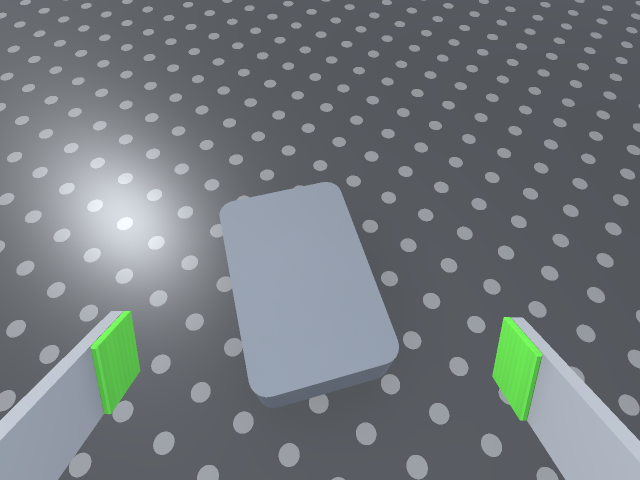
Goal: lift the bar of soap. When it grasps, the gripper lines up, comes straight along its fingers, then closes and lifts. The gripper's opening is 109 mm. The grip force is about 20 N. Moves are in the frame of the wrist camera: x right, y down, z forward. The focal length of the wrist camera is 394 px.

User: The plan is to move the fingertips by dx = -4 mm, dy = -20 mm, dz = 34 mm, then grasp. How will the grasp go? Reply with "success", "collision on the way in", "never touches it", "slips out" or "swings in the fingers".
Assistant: success

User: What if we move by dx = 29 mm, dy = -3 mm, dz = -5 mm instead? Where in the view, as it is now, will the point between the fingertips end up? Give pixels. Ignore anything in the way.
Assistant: (418, 337)

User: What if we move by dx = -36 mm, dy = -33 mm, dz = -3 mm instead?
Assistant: (196, 233)

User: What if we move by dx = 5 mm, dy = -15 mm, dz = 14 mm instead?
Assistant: (331, 288)

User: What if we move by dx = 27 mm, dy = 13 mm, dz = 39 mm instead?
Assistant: (385, 350)

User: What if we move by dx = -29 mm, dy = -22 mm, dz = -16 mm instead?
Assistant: (204, 275)

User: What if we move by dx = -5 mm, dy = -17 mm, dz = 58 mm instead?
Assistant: (306, 272)

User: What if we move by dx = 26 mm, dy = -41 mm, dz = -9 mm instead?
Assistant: (411, 205)

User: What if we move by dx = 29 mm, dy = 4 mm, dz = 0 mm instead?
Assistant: (412, 358)
